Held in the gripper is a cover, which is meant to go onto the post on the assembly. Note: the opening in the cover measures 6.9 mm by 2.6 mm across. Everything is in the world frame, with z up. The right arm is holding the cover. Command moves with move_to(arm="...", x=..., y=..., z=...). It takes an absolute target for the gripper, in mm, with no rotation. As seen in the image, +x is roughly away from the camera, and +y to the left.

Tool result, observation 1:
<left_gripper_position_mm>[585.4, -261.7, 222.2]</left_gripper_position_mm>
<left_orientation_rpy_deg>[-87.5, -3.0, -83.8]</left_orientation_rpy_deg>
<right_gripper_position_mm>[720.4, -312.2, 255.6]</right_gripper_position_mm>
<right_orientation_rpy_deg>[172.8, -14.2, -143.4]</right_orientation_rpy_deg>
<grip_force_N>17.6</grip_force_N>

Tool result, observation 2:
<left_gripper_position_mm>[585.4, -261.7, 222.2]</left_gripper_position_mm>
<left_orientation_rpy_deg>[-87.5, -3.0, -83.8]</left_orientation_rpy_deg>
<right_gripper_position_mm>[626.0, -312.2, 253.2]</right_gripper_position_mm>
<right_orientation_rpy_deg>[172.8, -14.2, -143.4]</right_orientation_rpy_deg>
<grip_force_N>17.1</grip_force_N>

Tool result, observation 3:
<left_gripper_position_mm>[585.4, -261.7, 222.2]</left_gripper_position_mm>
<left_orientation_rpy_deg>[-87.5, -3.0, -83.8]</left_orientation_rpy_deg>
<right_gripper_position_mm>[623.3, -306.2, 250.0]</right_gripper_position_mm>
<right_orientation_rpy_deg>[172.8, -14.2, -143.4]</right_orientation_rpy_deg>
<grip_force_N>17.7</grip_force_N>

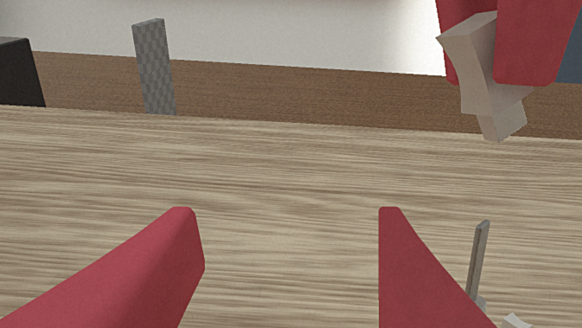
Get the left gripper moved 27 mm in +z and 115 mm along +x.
move_to(arm="left", x=700.4, y=-261.7, z=249.2)
